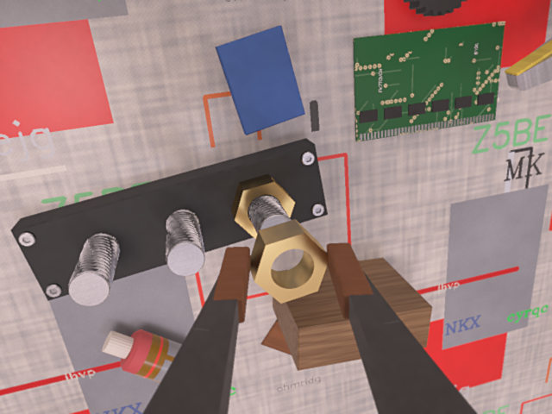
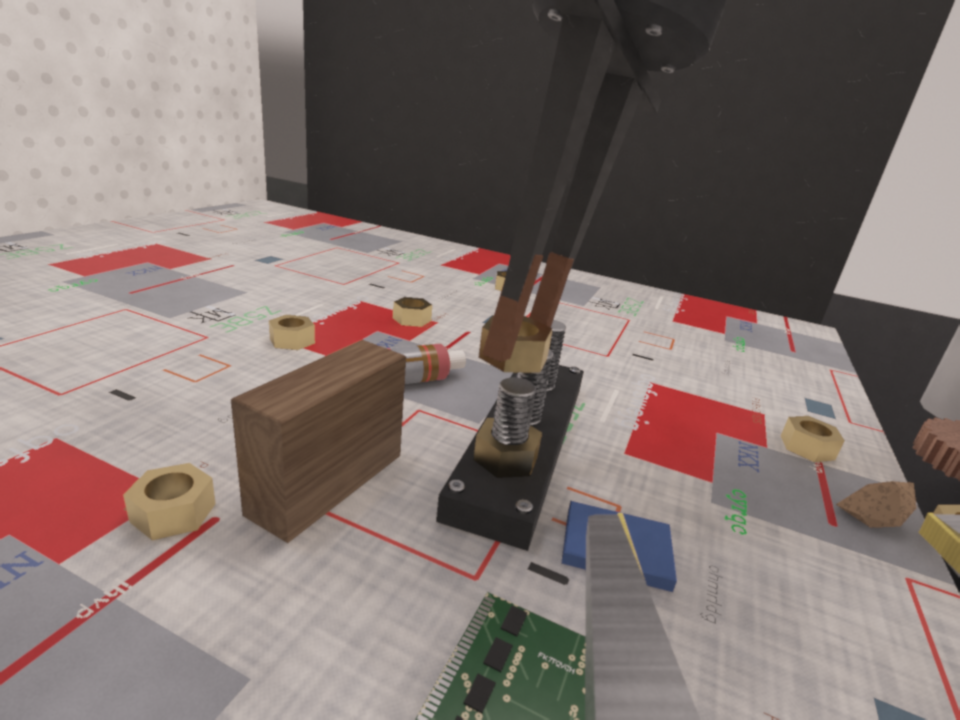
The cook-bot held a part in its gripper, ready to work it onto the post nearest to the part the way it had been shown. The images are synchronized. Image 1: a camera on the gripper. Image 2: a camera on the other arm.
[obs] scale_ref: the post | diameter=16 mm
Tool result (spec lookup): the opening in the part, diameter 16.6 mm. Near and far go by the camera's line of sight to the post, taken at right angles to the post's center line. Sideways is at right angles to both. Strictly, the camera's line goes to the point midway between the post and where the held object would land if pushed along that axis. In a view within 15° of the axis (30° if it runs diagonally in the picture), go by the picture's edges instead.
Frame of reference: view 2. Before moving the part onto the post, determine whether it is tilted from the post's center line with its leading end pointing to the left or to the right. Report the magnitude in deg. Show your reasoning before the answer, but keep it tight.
Leading end at (513, 358)
10 mm back along its center line: (516, 335)
If it were straight, that would be at (516, 335)
The difference has a component of 0.0 px to the right
At about 2.5 px/mm, that's 0.0 / 2.5 = 0.0 mm
Its back end leans asin(0.0 / 10) = 0° that way
Answer: 0°

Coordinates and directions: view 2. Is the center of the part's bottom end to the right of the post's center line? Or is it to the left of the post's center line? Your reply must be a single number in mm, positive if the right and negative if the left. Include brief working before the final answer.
Leading end at (513, 358), post at (517, 385)
Gap along the axis ≈ 11.3 mm
Pushed straight on, it lands at (509, 382)
Its miss has a component of 8.7 px to the left
Scale that way ≈ 2.41 px/mm
Offset = 8.7 / 2.41 = 3.6 mm
Answer: -3.6

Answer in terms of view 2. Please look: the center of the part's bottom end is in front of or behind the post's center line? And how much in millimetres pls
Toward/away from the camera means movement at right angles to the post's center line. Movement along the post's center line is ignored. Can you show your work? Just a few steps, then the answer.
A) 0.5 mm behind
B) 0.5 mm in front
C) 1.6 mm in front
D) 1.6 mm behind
View 2: leading end at (513, 358), post at (517, 385)
View 1: leading end at (283, 252), post at (277, 232)
Let g be the gap along the axis, d the offset away from view 2's camera, and s the offset to the right in view 2
s ≈ -3.6 mm
In view 2 it looks 10.7 mm out along the axis: 0.88 g + 0.47 d = 10.7
In view 1 it looks -1.9 mm across the axis (right is positive): -1.0 d + 0.08 s = -1.9
Solving: g = 11.3 mm, d = 1.6 mm
Answer: D
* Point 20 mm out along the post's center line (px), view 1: (289, 253)
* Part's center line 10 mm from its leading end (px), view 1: (290, 264)
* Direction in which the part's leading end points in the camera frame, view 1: [-0.23, -0.35, 0.91]
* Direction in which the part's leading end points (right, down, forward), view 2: [-0.11, 0.89, 0.43]
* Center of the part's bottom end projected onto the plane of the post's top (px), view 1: (276, 240)
